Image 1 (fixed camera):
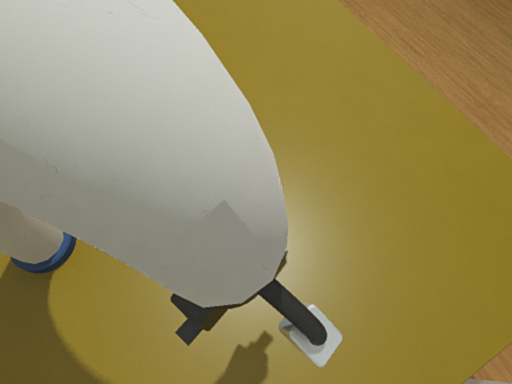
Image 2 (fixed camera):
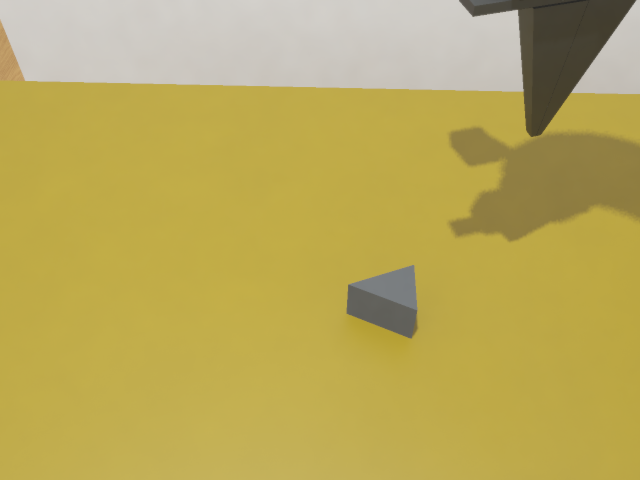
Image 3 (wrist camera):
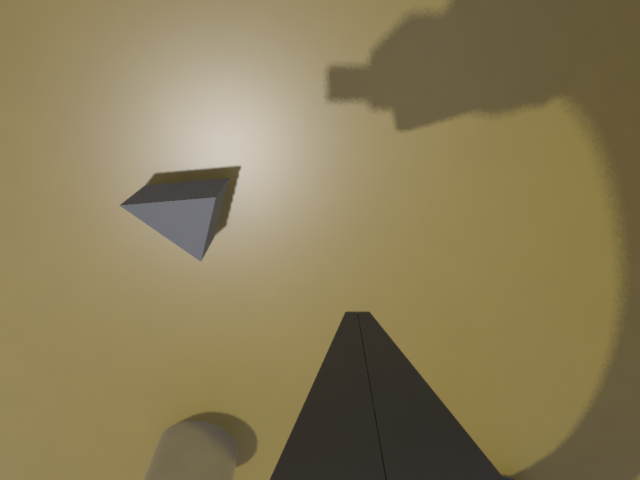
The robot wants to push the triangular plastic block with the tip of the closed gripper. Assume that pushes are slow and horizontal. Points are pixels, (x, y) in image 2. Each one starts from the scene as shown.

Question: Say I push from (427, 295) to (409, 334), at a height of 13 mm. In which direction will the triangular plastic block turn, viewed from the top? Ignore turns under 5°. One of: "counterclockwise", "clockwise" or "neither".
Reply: clockwise

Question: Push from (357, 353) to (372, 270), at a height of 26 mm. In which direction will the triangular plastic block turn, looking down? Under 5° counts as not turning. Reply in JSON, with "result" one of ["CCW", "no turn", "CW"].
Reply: {"result": "CW"}

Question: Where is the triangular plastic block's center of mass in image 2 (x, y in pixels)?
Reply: (390, 301)
